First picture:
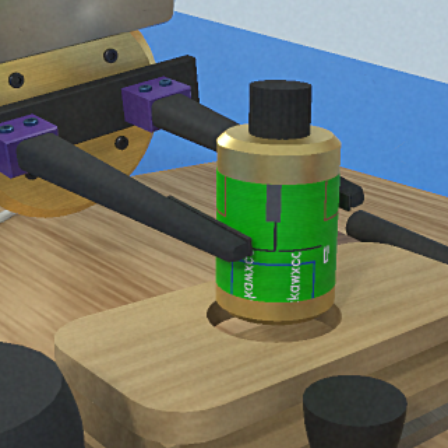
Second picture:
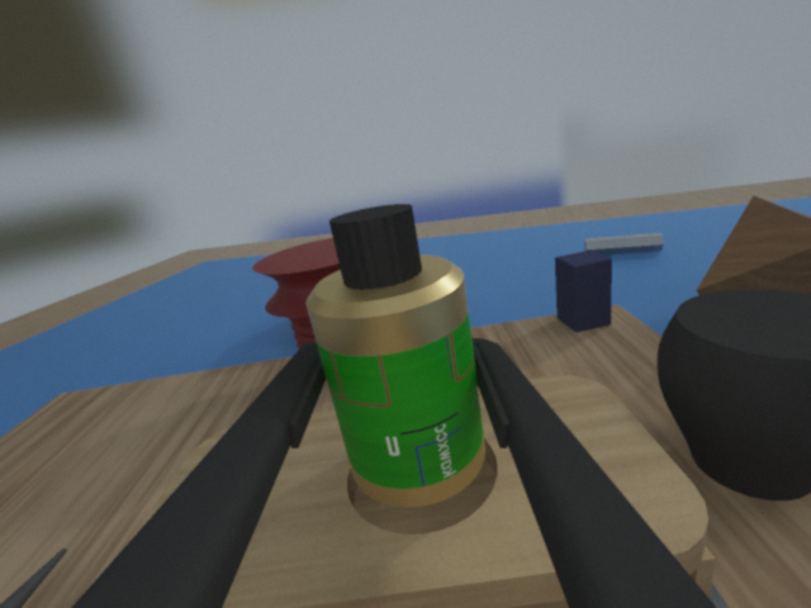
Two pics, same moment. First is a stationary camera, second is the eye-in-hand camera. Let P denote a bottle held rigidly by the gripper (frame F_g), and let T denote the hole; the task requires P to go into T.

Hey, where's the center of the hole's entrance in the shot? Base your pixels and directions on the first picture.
[274, 313]

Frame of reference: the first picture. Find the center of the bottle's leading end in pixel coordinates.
[275, 303]

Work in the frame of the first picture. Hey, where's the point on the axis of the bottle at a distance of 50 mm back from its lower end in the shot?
[280, 112]

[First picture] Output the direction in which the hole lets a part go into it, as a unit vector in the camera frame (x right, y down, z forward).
[-0.03, 0.97, 0.22]

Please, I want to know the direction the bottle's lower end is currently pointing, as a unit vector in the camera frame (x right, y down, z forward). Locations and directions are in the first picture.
[-0.03, 0.97, 0.23]

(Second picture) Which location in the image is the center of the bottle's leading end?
[419, 458]

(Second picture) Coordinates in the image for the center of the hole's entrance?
[420, 467]

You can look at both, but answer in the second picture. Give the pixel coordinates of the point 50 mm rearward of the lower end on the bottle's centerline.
[377, 249]

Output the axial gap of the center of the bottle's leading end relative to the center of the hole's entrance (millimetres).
3 mm

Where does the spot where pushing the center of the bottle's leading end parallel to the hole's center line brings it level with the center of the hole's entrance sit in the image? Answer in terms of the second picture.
[420, 467]

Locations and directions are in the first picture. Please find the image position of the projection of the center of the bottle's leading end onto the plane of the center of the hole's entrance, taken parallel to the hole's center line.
[274, 313]

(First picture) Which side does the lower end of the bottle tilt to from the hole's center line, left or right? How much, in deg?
0 deg
